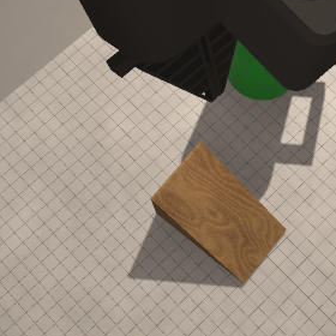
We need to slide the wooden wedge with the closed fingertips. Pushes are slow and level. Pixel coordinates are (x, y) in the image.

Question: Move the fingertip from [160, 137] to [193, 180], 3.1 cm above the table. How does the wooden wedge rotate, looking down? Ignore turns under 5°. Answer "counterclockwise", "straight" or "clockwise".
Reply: straight

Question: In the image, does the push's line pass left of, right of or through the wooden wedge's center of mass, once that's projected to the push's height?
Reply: Through it

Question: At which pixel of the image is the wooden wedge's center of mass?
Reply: [208, 206]

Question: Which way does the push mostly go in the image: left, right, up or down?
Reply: down
